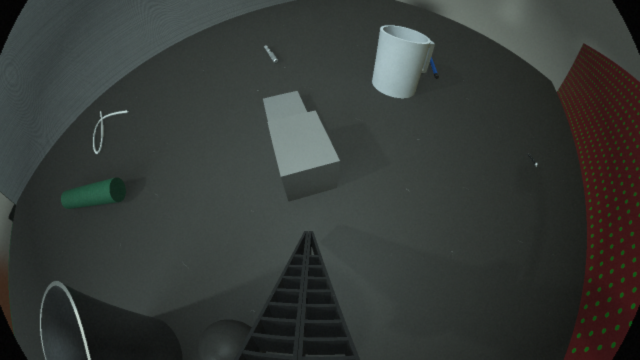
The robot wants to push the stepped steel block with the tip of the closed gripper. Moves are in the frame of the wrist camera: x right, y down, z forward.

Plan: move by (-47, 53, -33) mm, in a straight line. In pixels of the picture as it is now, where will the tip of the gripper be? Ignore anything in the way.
(243, 315)

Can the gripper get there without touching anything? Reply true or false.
false

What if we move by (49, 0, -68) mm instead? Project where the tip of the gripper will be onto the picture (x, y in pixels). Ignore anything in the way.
(405, 273)
